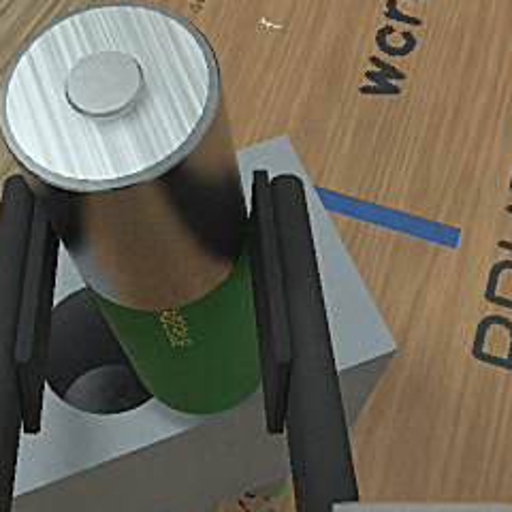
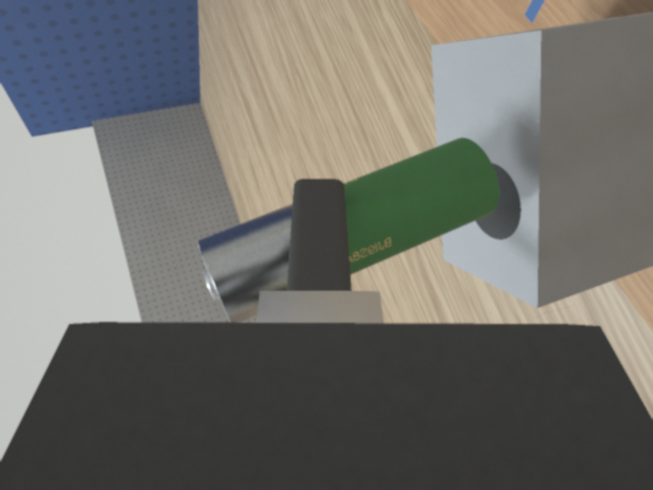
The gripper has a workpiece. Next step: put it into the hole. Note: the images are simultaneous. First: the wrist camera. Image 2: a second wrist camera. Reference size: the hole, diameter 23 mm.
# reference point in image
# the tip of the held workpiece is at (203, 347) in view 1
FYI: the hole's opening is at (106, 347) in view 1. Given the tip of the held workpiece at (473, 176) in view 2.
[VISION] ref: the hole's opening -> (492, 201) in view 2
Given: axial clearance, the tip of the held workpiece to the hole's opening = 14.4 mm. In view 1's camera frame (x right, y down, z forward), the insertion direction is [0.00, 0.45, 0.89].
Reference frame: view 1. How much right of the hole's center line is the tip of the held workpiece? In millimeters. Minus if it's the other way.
15.2
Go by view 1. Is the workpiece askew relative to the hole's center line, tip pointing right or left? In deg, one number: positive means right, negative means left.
10
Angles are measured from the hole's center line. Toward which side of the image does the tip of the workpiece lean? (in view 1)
Right
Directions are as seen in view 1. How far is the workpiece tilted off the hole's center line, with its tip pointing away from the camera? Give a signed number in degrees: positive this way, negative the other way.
0
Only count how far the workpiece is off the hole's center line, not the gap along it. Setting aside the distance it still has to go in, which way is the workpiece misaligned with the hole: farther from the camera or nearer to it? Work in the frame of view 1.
Nearer
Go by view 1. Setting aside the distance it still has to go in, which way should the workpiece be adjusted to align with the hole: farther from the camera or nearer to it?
Farther
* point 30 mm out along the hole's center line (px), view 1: (97, 272)
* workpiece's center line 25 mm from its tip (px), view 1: (178, 282)
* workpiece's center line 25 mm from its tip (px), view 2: (387, 212)
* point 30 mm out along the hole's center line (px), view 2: (402, 226)
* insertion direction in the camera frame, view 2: [0.92, -0.25, 0.30]
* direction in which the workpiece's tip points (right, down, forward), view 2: [0.91, -0.38, 0.19]
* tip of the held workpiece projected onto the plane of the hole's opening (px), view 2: (518, 165)
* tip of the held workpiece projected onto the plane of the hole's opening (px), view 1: (199, 378)
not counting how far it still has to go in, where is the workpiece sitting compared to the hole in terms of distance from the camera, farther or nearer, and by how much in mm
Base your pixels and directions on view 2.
nearer, 14.1 mm
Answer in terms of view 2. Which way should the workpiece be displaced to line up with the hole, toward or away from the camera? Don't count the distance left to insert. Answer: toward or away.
away
